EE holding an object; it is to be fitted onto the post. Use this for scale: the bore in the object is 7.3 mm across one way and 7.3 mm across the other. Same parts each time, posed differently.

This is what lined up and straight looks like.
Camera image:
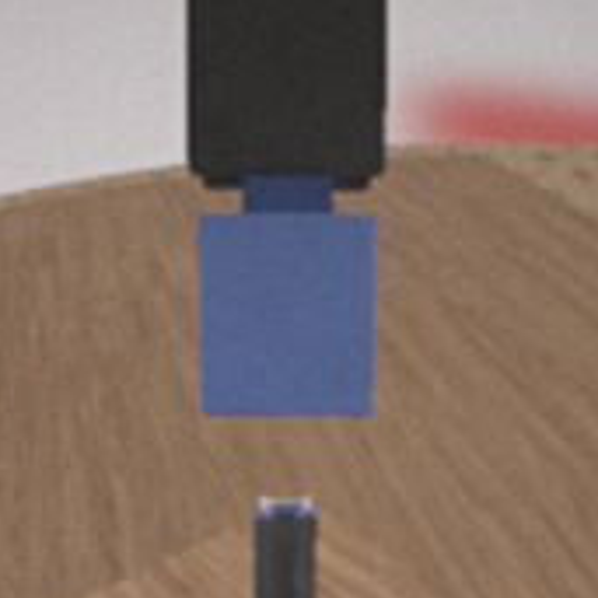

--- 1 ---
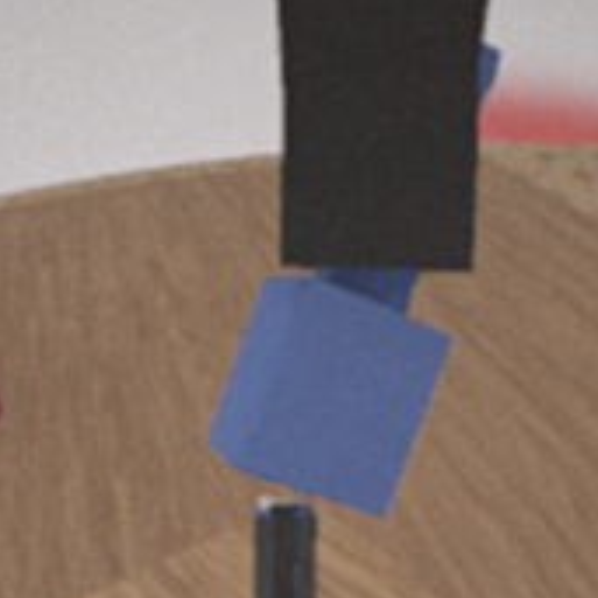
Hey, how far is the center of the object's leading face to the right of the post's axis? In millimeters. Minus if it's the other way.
0.6

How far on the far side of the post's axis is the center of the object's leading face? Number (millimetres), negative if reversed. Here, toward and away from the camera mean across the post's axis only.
-1.5

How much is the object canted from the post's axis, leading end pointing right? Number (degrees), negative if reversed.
-19

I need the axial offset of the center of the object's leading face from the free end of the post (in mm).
3.1

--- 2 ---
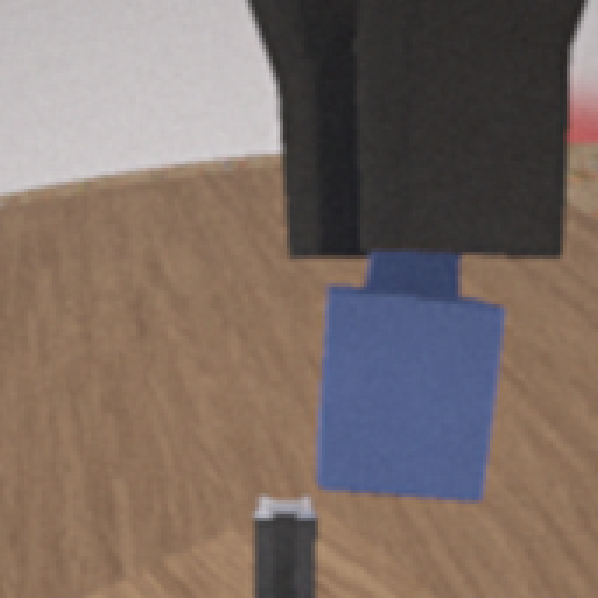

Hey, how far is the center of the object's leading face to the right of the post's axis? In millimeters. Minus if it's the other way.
11.6

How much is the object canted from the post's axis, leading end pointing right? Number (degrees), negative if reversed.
-3

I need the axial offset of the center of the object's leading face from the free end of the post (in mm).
3.3

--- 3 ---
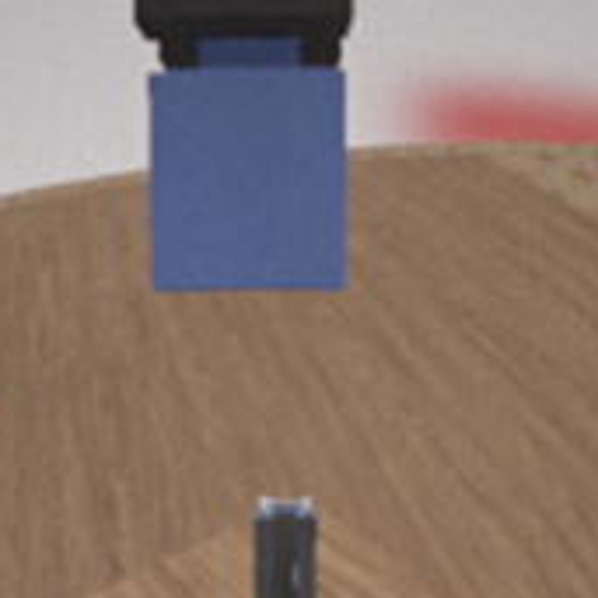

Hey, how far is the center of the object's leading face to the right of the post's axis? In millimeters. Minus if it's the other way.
-3.5

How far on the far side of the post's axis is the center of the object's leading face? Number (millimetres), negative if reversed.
-7.6

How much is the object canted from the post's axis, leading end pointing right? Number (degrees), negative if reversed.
0

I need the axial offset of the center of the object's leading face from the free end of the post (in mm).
23.0

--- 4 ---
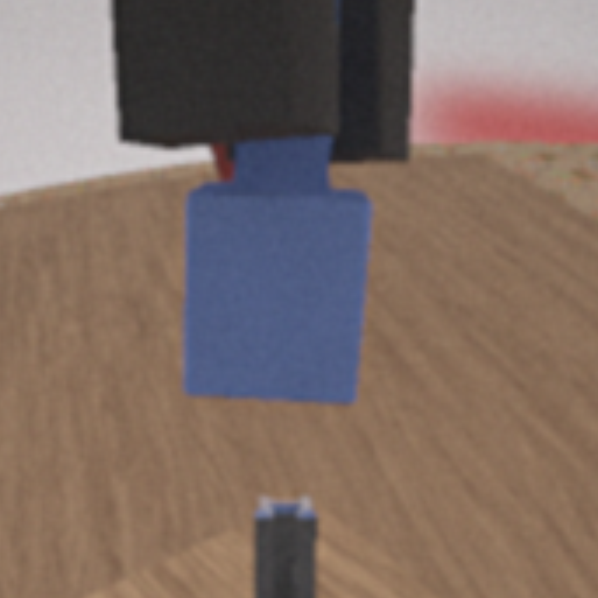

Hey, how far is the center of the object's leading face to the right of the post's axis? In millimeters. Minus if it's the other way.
-1.4

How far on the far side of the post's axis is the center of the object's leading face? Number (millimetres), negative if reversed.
0.0

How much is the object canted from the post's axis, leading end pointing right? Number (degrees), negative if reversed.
-3

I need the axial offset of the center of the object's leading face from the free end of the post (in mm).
13.7

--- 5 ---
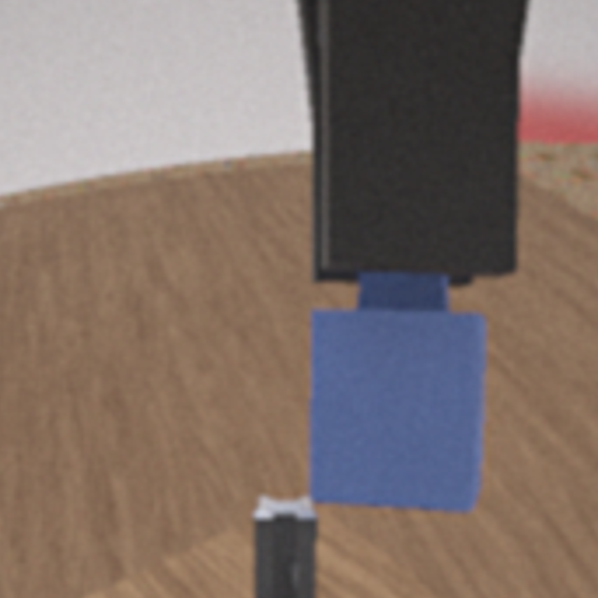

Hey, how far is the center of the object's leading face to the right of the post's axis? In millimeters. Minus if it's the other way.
12.4

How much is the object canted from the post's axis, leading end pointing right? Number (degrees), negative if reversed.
1

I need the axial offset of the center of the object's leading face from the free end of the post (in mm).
1.0

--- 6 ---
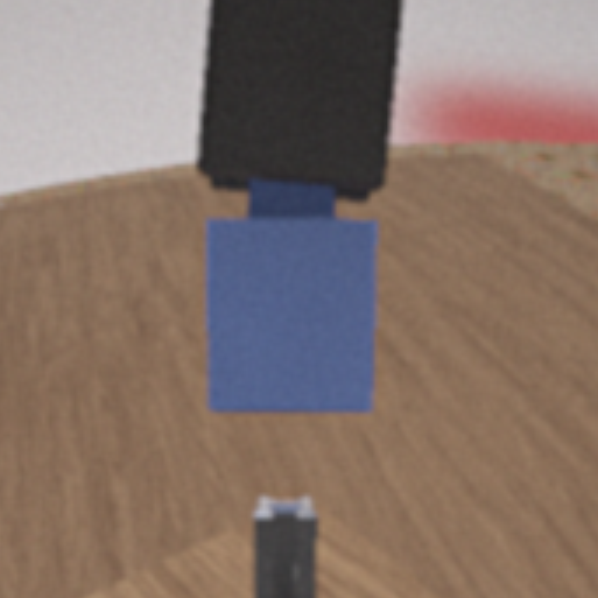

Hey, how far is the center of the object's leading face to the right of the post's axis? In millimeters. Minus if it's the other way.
0.4

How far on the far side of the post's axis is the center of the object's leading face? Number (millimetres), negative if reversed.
4.0

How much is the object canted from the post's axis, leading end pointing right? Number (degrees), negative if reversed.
0

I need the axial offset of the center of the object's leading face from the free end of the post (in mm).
10.5

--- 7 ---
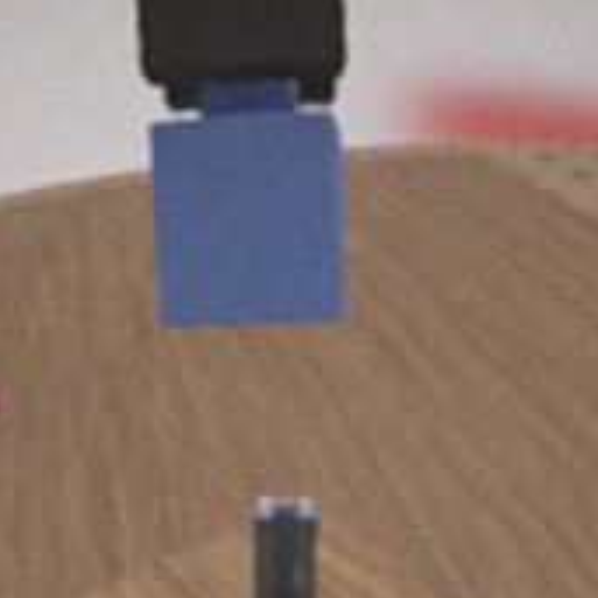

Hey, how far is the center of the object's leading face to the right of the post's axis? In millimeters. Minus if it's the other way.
-2.7

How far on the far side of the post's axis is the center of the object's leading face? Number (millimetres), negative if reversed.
-2.5

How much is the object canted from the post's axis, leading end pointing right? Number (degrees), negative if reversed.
2

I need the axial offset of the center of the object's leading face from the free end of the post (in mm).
19.9
